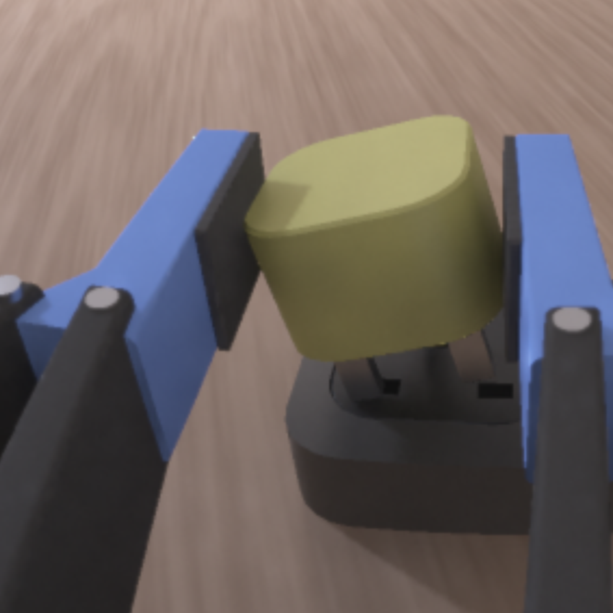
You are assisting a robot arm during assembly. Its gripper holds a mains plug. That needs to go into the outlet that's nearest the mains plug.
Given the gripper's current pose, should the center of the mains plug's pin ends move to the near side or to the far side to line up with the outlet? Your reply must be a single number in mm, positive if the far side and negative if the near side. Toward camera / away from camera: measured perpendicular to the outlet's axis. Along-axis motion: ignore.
3
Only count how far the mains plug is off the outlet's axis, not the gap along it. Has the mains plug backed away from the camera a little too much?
No
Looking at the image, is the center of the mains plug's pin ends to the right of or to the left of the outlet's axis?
left
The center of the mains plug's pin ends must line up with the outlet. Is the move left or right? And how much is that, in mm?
right, 3 mm
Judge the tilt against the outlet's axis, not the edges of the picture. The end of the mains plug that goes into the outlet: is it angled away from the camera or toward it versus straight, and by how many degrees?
Toward the camera, 6°
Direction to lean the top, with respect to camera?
Toward the camera.
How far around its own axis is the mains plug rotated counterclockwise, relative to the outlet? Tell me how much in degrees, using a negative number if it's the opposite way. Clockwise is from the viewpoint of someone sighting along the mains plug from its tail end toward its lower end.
2
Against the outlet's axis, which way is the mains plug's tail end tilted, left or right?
left
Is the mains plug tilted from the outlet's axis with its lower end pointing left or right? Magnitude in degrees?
right, 14°
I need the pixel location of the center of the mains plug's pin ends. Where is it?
[427, 356]
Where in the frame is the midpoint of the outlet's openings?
[442, 357]
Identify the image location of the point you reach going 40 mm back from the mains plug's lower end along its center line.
[364, 183]
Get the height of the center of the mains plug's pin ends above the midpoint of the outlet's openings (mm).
3 mm
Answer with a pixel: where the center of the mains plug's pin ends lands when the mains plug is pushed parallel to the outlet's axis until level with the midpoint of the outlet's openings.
[427, 367]
